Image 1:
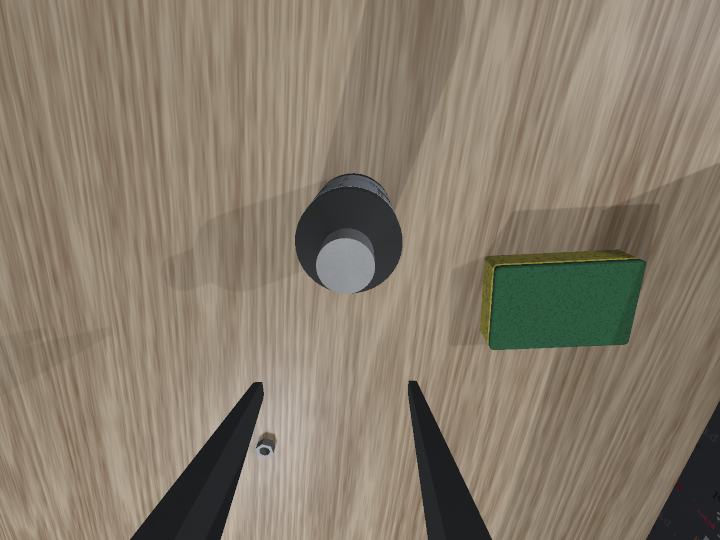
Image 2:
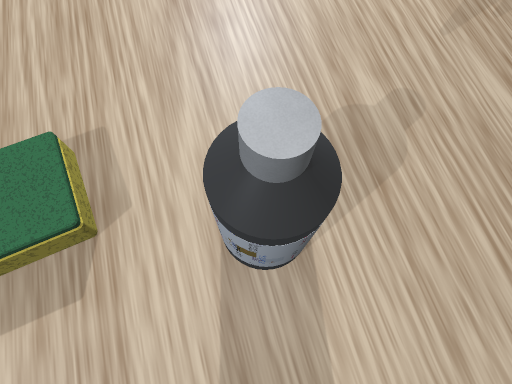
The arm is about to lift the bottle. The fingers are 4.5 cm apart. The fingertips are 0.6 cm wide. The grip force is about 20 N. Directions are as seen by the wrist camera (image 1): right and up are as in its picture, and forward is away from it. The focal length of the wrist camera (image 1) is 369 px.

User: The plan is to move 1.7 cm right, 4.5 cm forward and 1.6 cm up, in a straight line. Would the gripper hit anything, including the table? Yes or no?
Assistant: No
